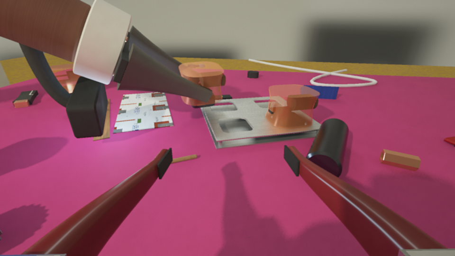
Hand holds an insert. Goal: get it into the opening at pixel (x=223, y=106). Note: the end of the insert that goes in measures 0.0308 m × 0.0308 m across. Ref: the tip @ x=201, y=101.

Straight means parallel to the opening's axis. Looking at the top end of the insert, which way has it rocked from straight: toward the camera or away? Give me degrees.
Toward the camera, 10°
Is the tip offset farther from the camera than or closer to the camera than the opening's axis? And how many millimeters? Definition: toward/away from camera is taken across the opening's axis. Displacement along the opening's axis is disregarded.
Can't tell exactly from this view: somewhere between 17.0 mm closer and 1.0 mm closer. A closer look or another angle would help.
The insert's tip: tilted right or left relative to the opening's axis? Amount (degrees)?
left, 2°
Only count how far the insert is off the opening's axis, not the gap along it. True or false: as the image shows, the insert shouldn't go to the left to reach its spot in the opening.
True
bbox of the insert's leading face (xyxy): [188, 95, 215, 108]
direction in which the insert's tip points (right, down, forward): [-0.06, 0.81, 0.59]
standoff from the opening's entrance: 9.1 mm
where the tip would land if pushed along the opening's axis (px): x=201, y=108
